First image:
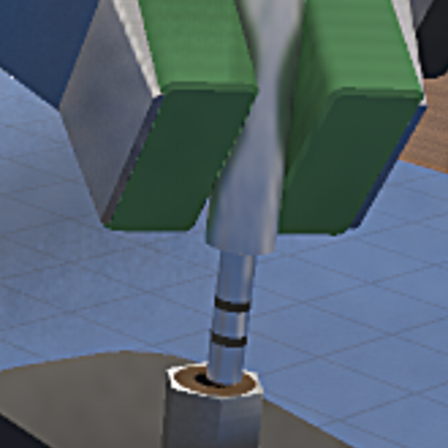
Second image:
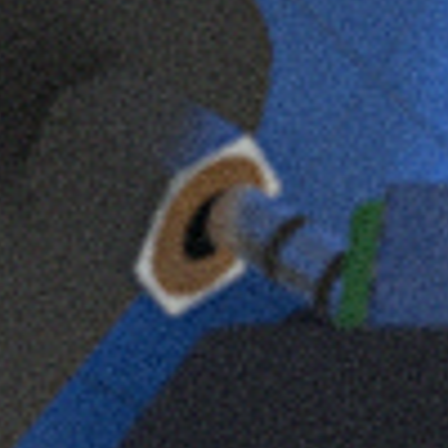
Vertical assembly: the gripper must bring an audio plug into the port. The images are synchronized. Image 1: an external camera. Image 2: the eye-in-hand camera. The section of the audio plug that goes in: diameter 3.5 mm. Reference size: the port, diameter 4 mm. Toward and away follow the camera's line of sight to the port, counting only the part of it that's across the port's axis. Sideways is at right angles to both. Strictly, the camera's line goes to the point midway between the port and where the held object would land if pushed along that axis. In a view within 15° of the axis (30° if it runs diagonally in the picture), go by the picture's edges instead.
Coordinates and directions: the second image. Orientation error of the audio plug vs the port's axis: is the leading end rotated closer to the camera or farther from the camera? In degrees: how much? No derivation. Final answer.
2° farther

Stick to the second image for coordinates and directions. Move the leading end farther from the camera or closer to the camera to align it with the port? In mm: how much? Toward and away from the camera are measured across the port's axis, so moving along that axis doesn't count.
0.1 mm closer
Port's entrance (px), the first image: (214, 380)
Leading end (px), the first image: (223, 382)
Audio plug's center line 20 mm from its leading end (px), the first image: (247, 183)
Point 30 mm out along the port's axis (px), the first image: (239, 80)
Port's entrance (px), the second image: (209, 226)
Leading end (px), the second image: (225, 209)
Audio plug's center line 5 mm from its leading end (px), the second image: (298, 254)
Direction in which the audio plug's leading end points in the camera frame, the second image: [-0.80, -0.40, 0.44]
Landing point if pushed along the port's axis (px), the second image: (223, 208)
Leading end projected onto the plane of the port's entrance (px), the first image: (223, 384)
